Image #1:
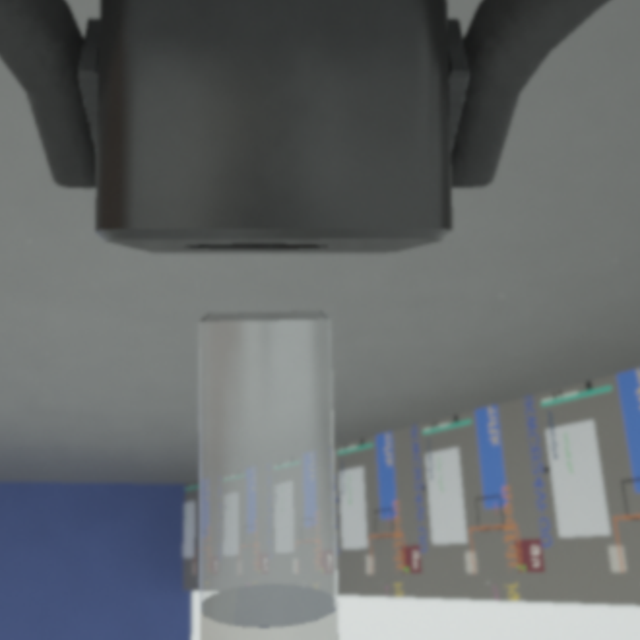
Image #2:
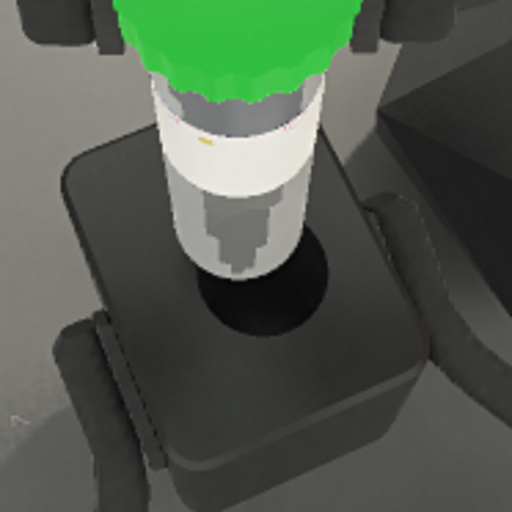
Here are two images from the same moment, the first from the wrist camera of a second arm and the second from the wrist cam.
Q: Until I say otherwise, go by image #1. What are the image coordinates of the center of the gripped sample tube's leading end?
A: (264,312)
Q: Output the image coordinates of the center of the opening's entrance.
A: (256,246)
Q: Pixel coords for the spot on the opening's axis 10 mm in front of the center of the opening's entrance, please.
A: (256,329)
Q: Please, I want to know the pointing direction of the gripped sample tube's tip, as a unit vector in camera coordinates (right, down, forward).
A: [-0.02, -0.99, 0.15]
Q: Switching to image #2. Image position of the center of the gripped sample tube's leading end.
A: (238,217)
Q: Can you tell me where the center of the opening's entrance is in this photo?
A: (262,271)
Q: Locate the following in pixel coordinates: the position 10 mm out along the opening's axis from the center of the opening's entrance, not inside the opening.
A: (263,248)
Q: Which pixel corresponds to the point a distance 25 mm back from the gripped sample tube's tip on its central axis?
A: (238,153)
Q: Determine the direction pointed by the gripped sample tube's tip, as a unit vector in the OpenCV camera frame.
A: [0.03, 0.42, 0.91]
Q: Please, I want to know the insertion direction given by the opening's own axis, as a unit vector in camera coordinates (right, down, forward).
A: [0.03, 0.45, 0.89]
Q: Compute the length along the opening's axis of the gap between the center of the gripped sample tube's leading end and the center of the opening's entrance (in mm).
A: 8.2 mm
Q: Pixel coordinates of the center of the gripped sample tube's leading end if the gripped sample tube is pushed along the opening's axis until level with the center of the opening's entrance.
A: (238,237)
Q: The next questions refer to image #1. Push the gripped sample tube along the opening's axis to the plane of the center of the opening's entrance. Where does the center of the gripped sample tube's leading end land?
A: (264,248)
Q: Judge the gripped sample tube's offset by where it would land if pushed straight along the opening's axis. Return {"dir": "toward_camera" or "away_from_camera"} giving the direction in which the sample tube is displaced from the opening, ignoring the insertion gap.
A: {"dir": "away_from_camera"}
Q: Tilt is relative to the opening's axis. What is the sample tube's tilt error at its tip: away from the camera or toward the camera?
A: The tip is off by 2° away from the camera.
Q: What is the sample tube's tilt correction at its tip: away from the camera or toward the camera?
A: The tip needs 2° toward the camera.
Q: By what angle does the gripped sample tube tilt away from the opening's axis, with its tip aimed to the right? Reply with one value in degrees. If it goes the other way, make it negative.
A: -1
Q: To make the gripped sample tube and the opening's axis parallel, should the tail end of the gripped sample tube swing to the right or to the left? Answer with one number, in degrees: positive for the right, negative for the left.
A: -1
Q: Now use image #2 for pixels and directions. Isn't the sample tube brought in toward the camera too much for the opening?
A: No
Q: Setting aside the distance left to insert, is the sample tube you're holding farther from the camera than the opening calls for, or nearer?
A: Farther
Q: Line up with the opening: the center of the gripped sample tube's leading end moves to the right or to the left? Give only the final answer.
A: Right
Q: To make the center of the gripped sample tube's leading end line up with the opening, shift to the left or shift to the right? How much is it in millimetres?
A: Right, 3.3 mm
